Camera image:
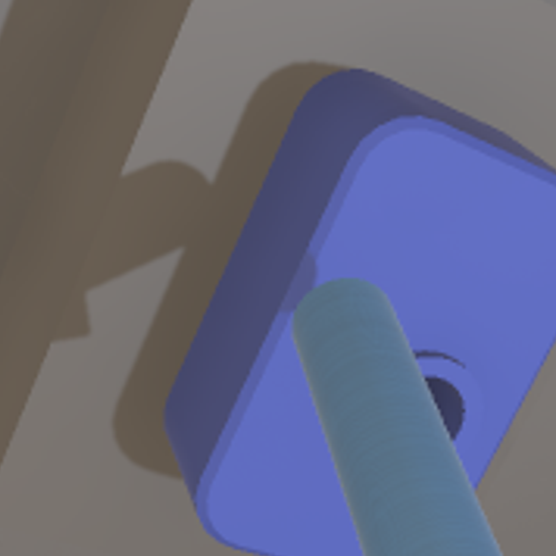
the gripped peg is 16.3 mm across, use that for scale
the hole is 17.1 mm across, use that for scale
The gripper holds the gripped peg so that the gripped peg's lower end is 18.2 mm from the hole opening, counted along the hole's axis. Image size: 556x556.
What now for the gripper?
Swing the gripped peg's rear end 4° right and 9° up in the image, pivoting on its tip. Move the gripped peg 19.3 mm right and 30.1 mm down in the image. Then slide it straight in.
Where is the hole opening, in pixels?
[420, 418]
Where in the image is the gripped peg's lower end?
[341, 319]
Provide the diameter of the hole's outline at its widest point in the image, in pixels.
93
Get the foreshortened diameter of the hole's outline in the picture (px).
78
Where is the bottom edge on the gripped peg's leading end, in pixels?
[341, 356]
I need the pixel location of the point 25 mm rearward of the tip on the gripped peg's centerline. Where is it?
[376, 411]
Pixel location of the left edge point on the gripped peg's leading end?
[297, 323]
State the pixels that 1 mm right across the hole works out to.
5.2
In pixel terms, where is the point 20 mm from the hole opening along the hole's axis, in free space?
[458, 470]
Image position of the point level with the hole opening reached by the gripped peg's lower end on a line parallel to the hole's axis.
[311, 277]
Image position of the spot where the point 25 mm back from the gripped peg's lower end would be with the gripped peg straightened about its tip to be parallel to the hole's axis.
[390, 386]
